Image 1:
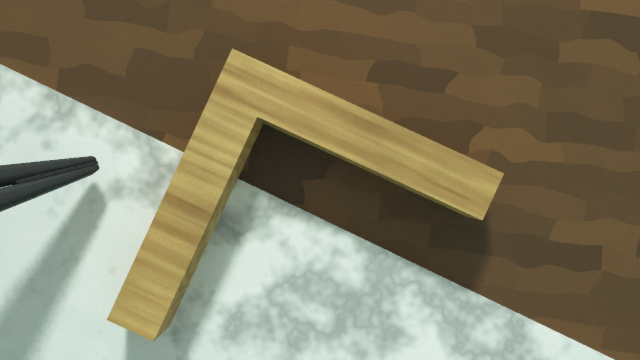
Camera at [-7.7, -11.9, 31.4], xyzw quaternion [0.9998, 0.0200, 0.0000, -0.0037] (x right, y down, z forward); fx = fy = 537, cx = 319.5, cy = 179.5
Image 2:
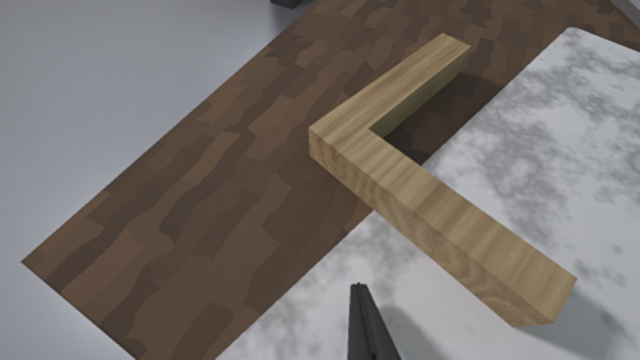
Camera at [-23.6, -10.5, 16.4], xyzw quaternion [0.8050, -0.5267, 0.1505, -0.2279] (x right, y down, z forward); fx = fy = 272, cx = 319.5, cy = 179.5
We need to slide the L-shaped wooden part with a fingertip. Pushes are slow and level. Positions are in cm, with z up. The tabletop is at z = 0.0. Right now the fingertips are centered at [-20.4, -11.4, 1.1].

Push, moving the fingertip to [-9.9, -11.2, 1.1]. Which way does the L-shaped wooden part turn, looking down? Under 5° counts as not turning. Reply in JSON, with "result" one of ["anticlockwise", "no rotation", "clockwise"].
{"result": "no rotation"}

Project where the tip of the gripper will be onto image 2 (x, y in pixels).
[404, 146]

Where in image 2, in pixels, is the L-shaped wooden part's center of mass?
[409, 143]

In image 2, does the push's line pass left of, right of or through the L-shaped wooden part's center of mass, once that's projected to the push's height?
Through it

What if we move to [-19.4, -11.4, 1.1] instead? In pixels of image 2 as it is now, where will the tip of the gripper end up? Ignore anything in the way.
[364, 271]

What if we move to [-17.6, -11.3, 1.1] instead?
[373, 243]

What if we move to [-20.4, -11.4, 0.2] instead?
[355, 293]
